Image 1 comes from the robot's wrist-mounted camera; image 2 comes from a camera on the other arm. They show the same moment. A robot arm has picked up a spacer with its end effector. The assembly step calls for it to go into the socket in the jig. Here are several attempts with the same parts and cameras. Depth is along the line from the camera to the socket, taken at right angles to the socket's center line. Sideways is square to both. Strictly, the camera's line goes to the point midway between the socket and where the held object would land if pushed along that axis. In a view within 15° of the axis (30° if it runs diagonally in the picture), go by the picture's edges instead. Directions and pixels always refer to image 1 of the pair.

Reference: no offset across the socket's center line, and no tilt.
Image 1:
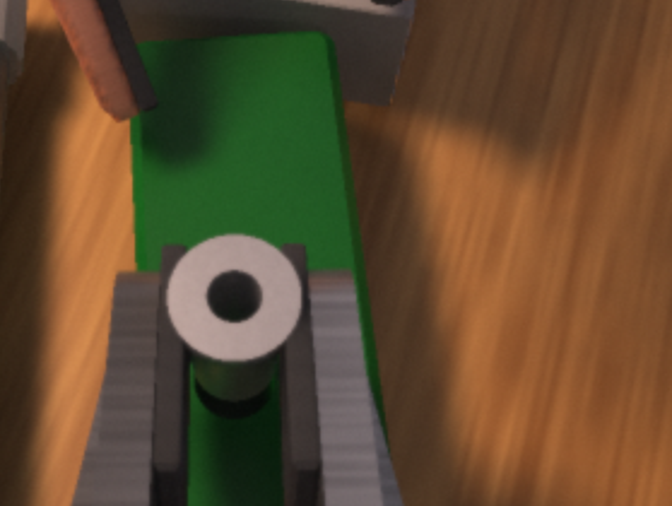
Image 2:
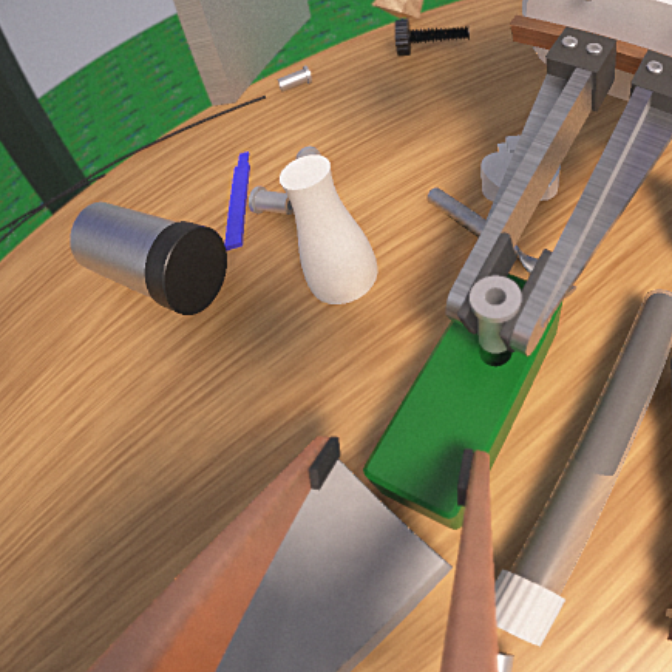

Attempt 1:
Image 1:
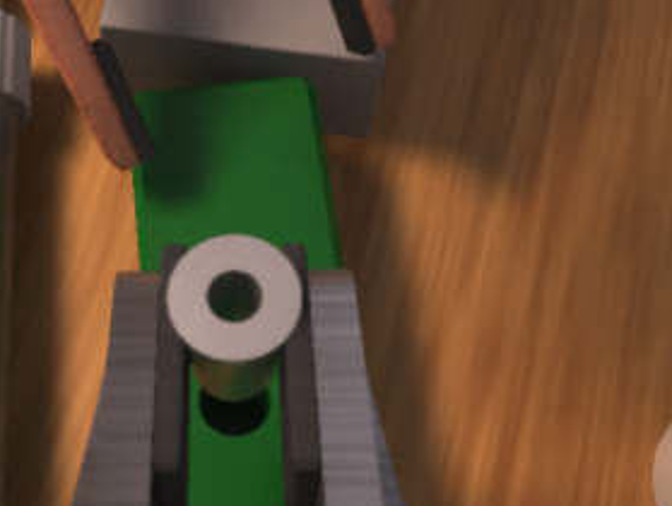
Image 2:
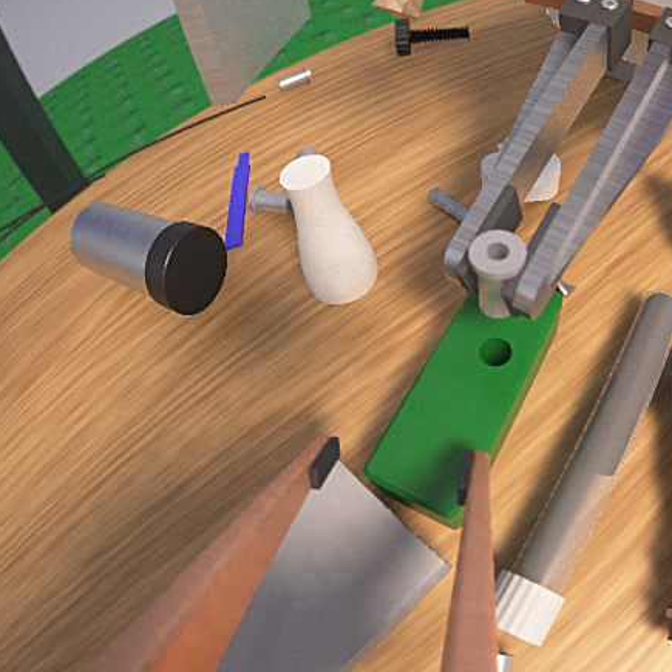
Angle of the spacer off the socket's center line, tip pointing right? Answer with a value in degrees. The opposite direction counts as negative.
0
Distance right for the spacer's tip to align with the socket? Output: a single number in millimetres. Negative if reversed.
-0.1
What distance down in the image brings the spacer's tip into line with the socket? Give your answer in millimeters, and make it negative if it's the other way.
-1.3
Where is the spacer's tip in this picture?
(234, 359)
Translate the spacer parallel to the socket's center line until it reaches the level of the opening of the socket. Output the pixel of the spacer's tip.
(235, 410)

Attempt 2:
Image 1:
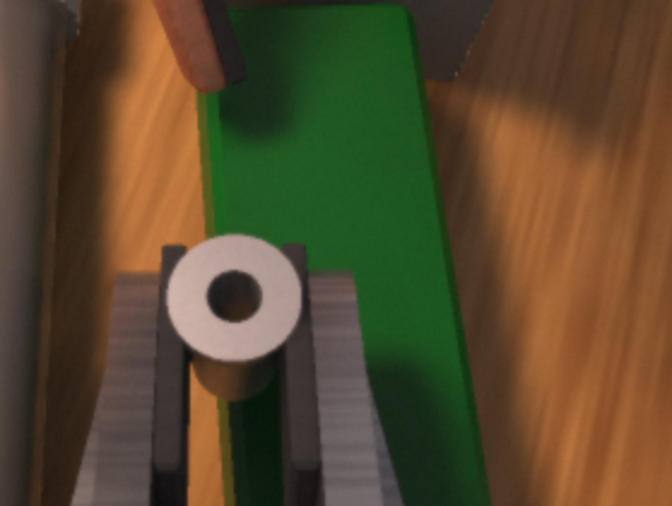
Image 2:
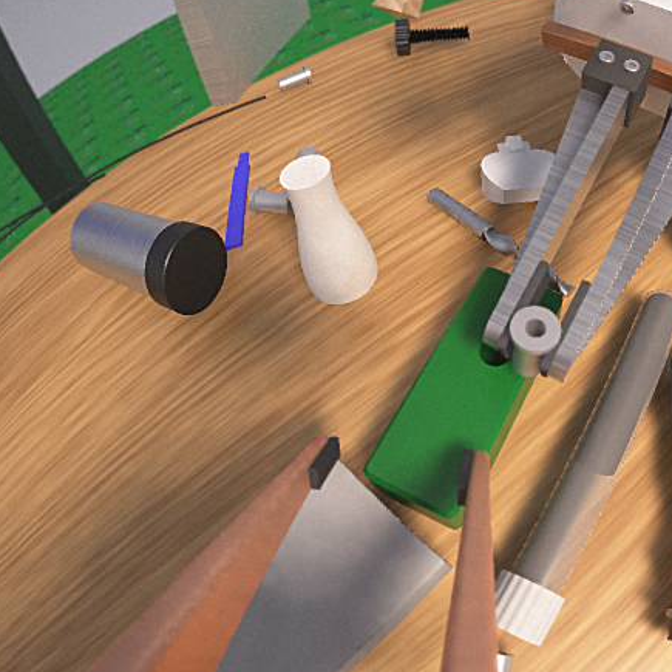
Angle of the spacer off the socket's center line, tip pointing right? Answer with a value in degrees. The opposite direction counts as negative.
4
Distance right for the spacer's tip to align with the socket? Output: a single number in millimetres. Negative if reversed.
9.0
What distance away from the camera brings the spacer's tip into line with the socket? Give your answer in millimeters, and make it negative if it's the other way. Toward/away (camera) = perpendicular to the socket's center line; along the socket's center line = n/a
3.8
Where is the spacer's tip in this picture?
(234, 359)
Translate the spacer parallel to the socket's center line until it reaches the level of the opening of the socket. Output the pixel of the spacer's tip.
(232, 366)

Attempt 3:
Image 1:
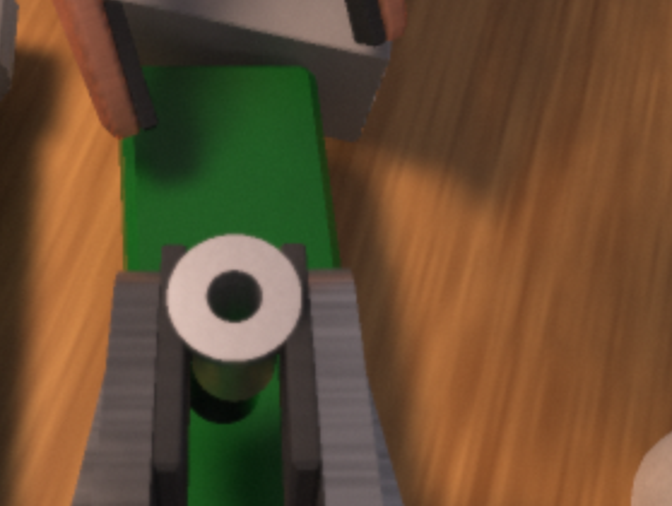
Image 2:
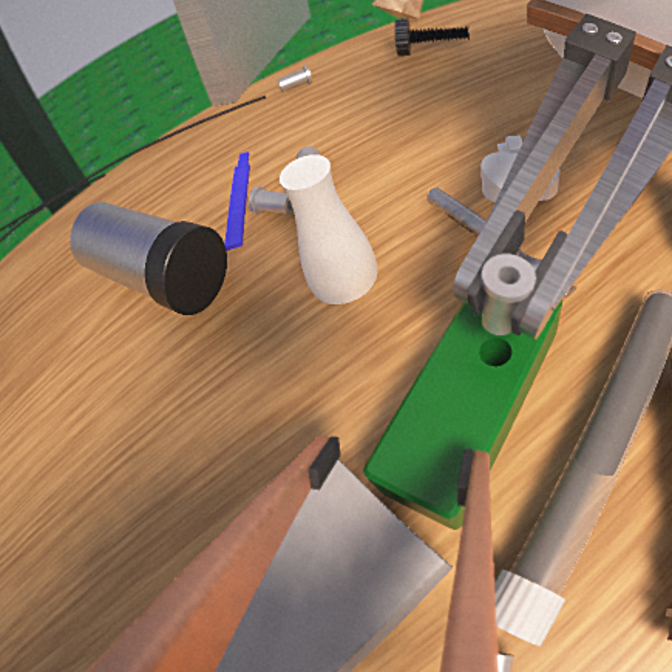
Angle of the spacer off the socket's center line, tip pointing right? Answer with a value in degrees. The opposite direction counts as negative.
5
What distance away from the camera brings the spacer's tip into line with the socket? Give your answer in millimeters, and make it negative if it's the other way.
1.6
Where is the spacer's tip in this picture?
(234, 359)
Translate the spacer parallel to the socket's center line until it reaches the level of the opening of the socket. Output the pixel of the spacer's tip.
(221, 400)

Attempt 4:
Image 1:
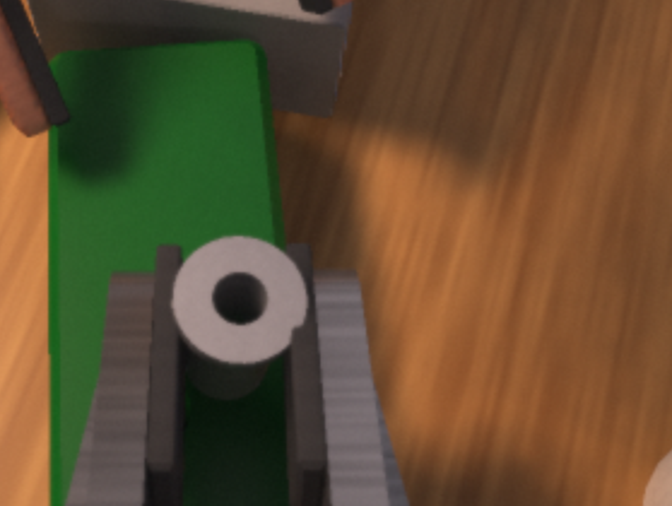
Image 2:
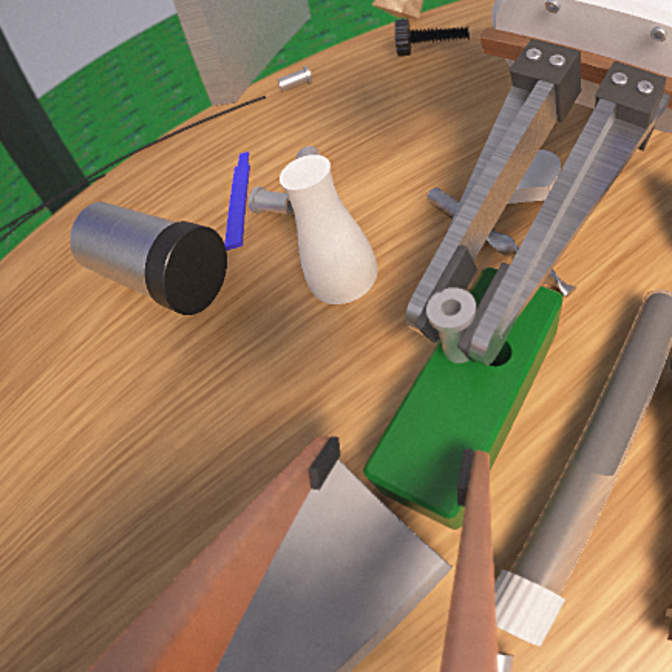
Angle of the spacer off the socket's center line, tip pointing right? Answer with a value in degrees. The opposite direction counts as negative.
-4
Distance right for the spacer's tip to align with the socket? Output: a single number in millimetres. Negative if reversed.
-8.9
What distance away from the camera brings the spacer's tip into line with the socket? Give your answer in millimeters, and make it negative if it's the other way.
-3.7
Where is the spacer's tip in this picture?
(225, 358)
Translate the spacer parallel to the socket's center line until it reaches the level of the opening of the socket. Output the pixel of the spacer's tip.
(226, 364)
